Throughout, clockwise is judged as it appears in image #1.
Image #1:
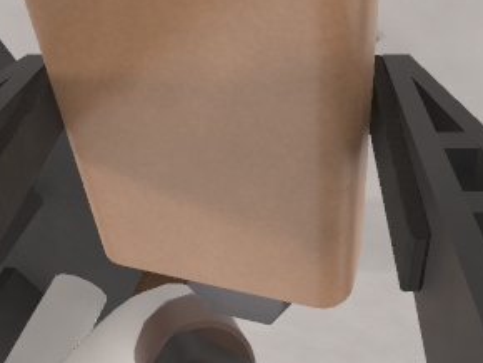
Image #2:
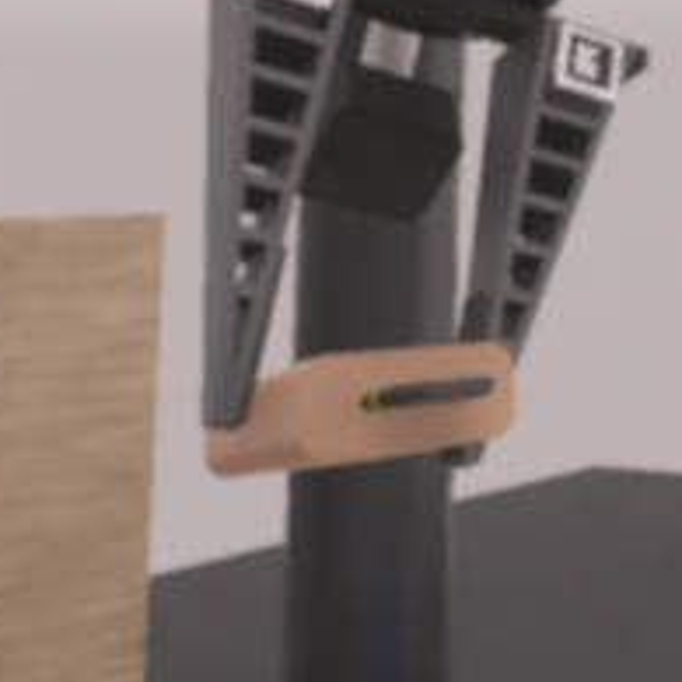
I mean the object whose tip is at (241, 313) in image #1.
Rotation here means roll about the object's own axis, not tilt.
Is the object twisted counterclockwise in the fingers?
No

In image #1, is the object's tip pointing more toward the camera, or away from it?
Away
